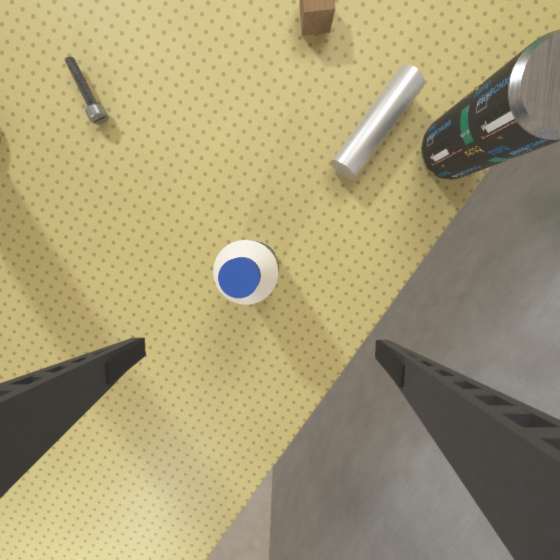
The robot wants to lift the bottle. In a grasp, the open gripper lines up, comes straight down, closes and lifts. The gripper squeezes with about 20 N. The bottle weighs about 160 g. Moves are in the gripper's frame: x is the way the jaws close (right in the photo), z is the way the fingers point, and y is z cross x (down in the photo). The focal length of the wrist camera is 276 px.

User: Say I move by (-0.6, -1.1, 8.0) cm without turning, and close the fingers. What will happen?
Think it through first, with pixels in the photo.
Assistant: Open fingertips: (188, 293) and (332, 294)
Their height above the table: 10.7 cm
Way in: clear.
The fingers overlap it by 1.8 cm from their tips.
They only catch its edge, so the first finger pushes it aside.
Answer: A finger catches its edge, and pushes it aside.

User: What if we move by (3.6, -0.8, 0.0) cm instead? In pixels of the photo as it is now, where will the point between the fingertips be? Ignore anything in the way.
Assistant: (337, 331)

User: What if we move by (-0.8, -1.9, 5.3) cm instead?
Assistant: (254, 290)

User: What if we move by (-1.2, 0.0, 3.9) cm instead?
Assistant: (244, 323)

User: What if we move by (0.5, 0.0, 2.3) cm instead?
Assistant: (271, 332)
